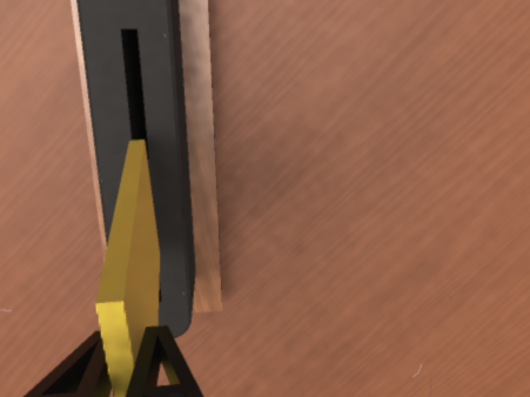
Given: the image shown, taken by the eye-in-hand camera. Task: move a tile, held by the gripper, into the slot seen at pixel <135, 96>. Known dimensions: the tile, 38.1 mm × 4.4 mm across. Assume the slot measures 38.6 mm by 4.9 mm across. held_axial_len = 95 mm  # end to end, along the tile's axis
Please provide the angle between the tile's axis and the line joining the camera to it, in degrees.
21 deg
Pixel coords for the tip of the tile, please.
[145, 200]
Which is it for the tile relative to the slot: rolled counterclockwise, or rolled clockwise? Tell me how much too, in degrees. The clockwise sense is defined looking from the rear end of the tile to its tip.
counterclockwise, 2 deg
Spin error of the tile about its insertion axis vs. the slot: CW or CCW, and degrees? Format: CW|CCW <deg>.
CCW 2
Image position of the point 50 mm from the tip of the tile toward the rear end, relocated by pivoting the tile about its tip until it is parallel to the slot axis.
[122, 265]
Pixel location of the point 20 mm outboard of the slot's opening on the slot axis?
[126, 107]
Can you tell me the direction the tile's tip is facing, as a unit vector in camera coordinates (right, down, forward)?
[-0.15, -0.44, 0.88]
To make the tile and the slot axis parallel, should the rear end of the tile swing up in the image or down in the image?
up
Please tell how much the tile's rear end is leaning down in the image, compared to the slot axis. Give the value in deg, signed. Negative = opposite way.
+3
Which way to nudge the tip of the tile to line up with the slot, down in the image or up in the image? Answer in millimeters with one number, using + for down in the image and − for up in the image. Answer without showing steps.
-30.0
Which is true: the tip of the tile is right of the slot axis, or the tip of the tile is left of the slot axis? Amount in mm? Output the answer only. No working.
right, 1.6 mm
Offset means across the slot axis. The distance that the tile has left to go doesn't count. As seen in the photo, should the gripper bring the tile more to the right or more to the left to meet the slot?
It should bring it more to the left.
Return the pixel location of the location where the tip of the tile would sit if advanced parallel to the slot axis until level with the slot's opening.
[148, 191]
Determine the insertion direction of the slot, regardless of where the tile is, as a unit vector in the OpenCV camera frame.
[-0.08, -0.39, 0.92]
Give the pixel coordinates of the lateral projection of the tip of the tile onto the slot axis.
[131, 101]
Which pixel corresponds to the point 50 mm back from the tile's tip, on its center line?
[138, 275]
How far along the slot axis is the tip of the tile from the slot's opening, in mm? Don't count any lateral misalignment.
Hard to tell from nearly end-on: about 0 to 14 mm. A look from the side would help.
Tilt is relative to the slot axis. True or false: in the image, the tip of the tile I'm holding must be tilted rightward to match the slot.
True
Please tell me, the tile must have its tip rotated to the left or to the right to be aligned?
To the right.
